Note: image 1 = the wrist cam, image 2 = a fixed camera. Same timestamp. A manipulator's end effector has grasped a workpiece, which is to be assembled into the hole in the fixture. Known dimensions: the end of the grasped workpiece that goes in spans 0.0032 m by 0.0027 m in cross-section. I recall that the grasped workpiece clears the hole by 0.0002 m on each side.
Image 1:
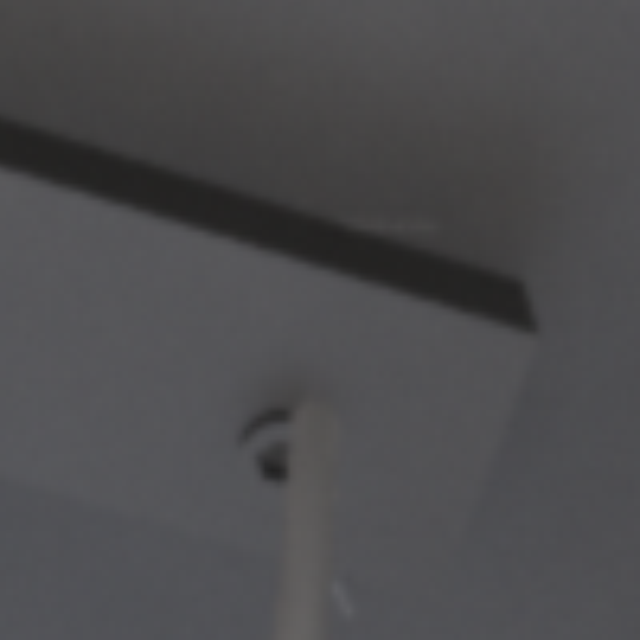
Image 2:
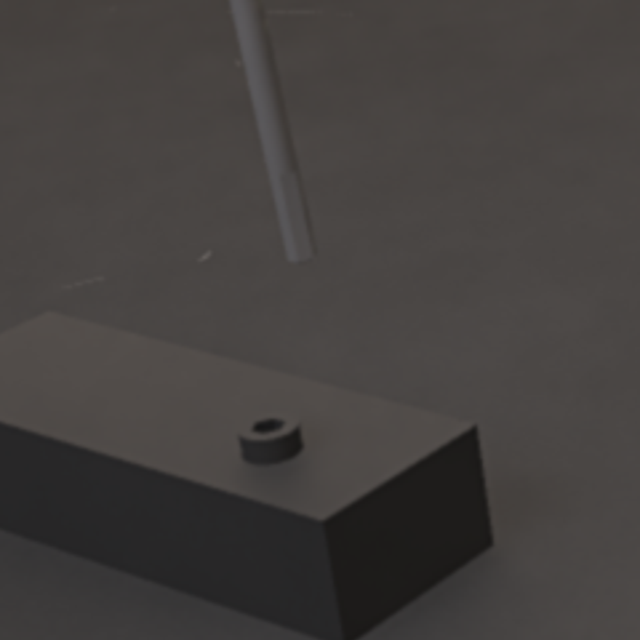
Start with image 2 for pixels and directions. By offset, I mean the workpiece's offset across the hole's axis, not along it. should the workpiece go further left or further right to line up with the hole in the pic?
further left
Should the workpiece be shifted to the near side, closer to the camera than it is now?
Yes
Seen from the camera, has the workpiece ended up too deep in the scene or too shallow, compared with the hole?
Too deep
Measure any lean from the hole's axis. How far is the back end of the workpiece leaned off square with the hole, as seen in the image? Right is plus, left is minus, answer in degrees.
-2.5°
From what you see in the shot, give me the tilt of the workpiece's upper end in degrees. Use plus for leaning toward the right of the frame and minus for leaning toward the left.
-2.5°
